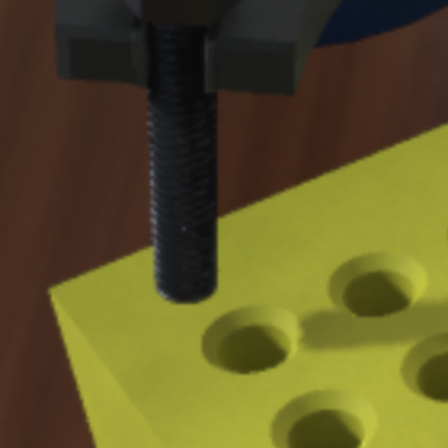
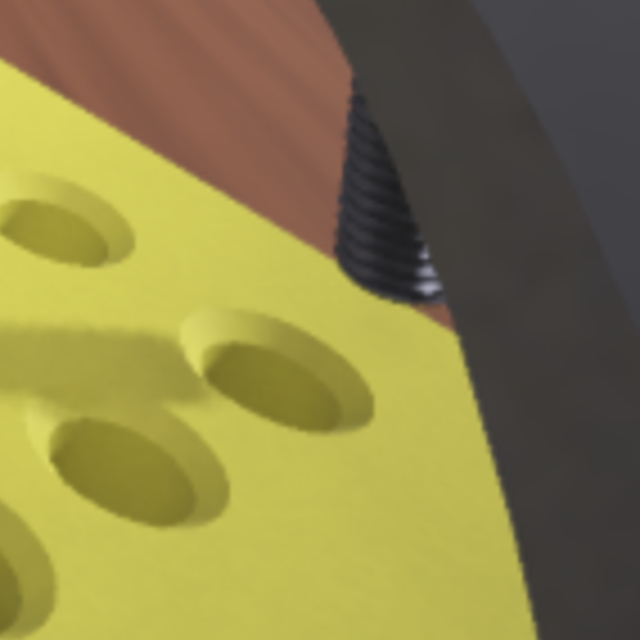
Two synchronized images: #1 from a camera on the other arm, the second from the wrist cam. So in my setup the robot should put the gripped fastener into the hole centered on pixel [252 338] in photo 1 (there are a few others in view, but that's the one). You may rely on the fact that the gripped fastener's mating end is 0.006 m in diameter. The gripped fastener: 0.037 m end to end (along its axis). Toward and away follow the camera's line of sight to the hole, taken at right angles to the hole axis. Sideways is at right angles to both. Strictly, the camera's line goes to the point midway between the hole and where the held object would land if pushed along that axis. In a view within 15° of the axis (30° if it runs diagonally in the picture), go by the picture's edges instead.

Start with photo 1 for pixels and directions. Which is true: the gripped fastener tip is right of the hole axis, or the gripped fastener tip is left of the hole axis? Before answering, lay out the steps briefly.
Tip at (186, 285), hole at (252, 338)
Gap along the axis ≈ 6.9 mm
Pushed straight in, it lands at (199, 340)
Its miss has a component of 51.3 px left
Scale that way ≈ 10.66 px/mm
Offset = 51.3 / 10.66 = 4.8 mm
Answer: Left

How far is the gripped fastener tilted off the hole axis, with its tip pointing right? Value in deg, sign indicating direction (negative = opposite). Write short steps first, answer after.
Tip at (186, 285)
30 mm back along its center line: (180, 9)
If it were straight, that would be at (119, 10)
The difference has a component of 59.6 px right
At about 12.22 px/mm, that's 59.6 / 12.22 = 4.9 mm
Its top leans asin(4.9 / 30) = 9° that way, so its tip points left
Answer: -9

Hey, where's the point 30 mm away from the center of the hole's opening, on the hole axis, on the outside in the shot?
(194, 76)

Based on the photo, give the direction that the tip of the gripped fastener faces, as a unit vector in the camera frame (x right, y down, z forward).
[-0.12, 0.71, 0.69]

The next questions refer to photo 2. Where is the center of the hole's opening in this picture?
(274, 367)

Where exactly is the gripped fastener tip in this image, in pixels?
(395, 273)

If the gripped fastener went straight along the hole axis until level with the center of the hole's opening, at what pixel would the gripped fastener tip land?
(363, 375)
